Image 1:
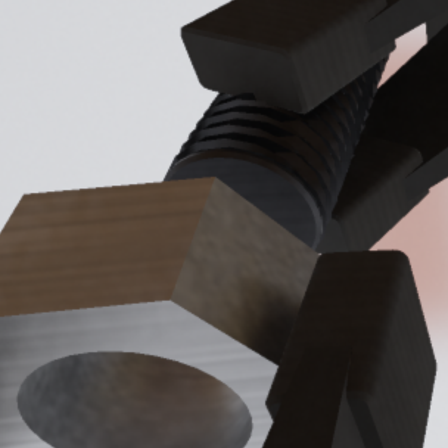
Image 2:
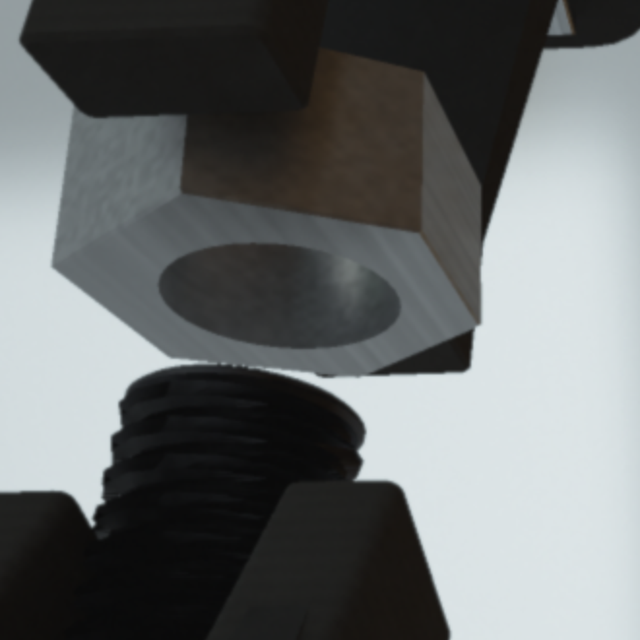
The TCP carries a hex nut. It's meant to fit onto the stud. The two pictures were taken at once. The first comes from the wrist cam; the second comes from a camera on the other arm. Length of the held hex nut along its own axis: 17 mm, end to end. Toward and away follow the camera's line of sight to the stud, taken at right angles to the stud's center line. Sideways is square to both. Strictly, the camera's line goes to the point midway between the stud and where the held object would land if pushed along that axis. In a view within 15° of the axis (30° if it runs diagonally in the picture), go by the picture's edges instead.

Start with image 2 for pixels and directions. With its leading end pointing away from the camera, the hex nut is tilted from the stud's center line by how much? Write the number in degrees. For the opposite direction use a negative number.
1.3
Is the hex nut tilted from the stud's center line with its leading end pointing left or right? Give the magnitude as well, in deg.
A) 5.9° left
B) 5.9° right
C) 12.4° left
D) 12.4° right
B
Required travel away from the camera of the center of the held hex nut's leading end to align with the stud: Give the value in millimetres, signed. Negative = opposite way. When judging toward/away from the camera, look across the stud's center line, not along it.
-2.2
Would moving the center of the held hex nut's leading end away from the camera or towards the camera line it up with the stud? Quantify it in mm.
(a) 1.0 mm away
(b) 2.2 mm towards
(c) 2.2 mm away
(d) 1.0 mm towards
b
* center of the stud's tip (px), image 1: (240, 218)
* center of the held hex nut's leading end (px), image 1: (184, 291)
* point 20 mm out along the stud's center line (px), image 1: (182, 334)
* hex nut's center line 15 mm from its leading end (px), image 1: (145, 401)
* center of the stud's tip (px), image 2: (250, 412)
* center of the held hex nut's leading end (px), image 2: (284, 300)
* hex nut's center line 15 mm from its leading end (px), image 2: (292, 166)
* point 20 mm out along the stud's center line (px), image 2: (287, 223)
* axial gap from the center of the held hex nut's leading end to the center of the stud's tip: 12.9 mm
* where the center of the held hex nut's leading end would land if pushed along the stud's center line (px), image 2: (260, 424)
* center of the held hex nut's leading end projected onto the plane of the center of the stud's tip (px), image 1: (221, 220)
